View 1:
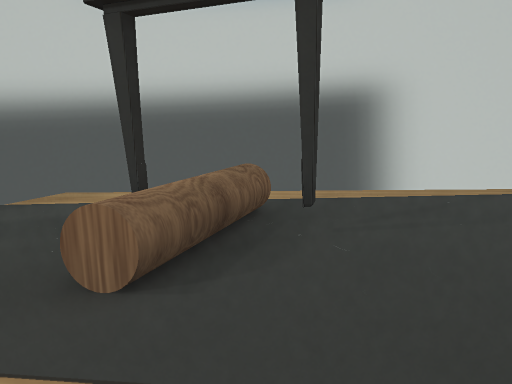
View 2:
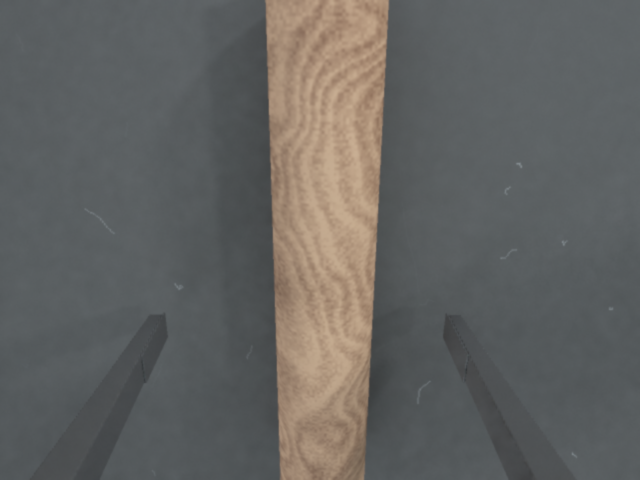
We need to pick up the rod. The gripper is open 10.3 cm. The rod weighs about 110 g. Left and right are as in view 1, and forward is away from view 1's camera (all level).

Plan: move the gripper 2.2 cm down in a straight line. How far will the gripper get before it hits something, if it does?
About 1.6 cm
